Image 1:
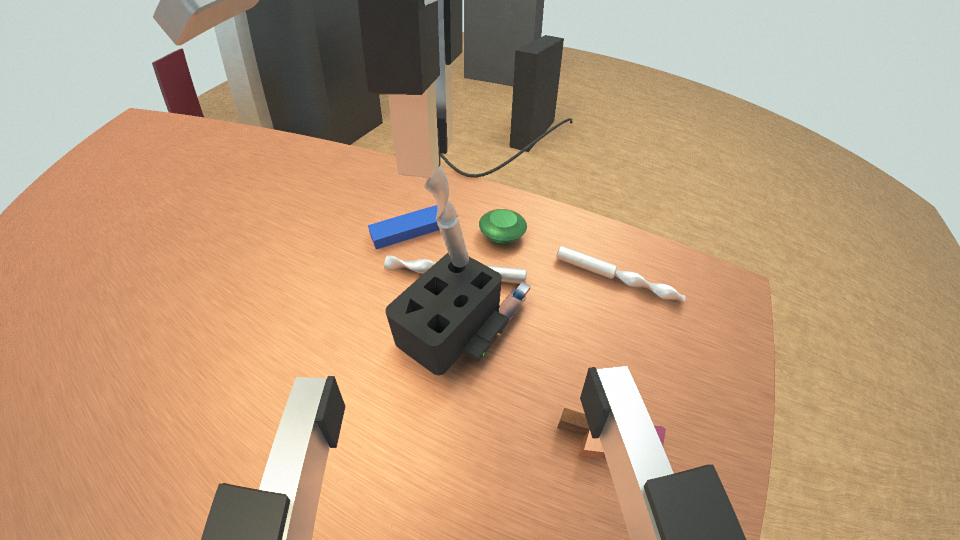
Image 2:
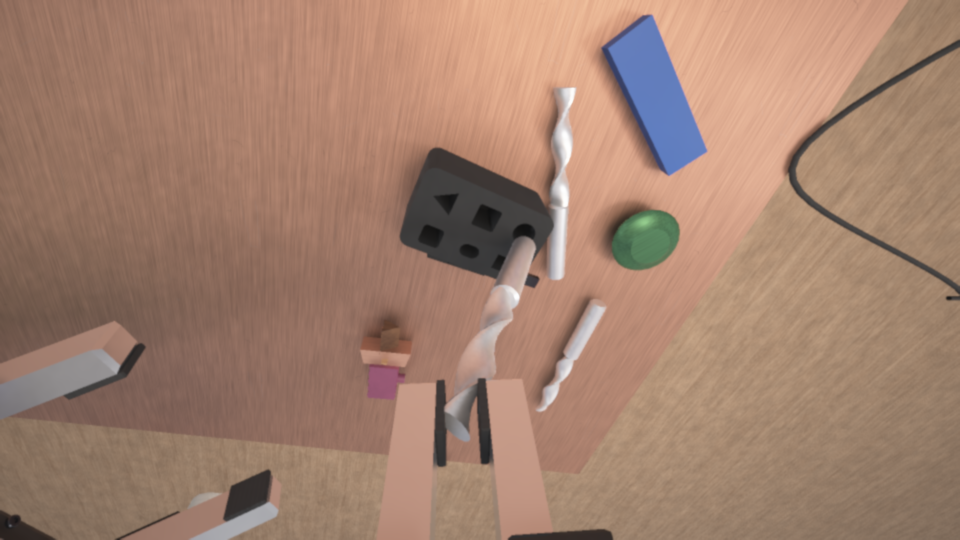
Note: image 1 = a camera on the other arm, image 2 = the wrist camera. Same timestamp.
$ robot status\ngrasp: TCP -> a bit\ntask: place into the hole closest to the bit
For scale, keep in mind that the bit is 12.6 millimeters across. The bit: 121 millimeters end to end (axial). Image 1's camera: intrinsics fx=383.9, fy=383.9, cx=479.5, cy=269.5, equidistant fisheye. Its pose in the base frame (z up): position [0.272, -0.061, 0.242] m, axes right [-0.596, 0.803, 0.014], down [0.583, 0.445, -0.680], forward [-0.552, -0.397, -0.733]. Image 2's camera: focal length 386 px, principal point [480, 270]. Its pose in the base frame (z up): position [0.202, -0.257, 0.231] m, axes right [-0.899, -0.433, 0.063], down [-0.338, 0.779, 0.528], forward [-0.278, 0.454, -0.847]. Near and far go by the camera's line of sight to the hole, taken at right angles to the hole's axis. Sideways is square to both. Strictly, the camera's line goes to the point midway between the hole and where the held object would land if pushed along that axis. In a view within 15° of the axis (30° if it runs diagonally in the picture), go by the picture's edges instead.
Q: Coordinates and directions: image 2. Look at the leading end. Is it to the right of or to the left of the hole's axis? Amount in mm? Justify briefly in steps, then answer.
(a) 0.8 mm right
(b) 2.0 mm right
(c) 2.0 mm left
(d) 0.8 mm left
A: Leading end at [524, 246], hole at [523, 234]
Gap along the axis ≈ 8.3 mm
Pushed straight in, it lands at [521, 239]
Its miss has a component of 3.7 px to the left
Scale that way ≈ 1.81 px/mm
Offset = 3.7 / 1.81 = 2.0 mm
=> c
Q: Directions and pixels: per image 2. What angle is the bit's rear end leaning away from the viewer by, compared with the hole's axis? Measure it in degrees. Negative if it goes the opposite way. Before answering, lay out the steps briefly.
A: Leading end at [524, 246]
50 mm back along its center line: [505, 293]
If it were straight, that would be at [542, 301]
The difference has a component of 15.0 px toward the viewer
At about 1.85 px/mm, that's 15.0 / 1.85 = 8.1 mm
Its rear end leans asin(8.1 / 50) = 9° that way, so its leading end points away from the viewer
=> -9
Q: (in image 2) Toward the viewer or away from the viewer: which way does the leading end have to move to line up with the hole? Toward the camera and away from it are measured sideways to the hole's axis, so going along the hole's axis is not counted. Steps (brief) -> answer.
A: Image 2: leading end at [524, 246], hole at [523, 234]
Image 1: leading end at [460, 260], hole at [456, 266]
Let g be the gap along the axis, d the offset away from image 2's camera, and s the offset to the right in image 2
s ≈ -2.0 mm
In image 2 it looks 6.3 mm out along the axis: 0.48 g + 0.88 d + 0.01 s = 6.3
In image 1 it looks 4.4 mm out along the axis: 0.69 g + 0.06 d + 0.72 s = 4.4
Solving: g = 8.2 mm, d = 2.7 mm
=> Toward
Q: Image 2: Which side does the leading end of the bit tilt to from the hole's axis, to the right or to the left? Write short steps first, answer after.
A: Leading end at [524, 246]
50 mm back along its center line: [505, 293]
If it were straight, that would be at [542, 301]
The difference has a component of 32.1 px to the left
At about 2.32 px/mm, that's 32.1 / 2.32 = 13.8 mm
Its rear end leans asin(13.8 / 50) = 16° that way, so its leading end points to the right
=> Right
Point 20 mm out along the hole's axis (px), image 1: [456, 246]
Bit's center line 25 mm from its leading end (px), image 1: [454, 242]
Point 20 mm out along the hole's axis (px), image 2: [530, 251]
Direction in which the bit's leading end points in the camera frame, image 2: [0.26, -0.46, 0.85]
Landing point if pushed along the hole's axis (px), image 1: [460, 268]
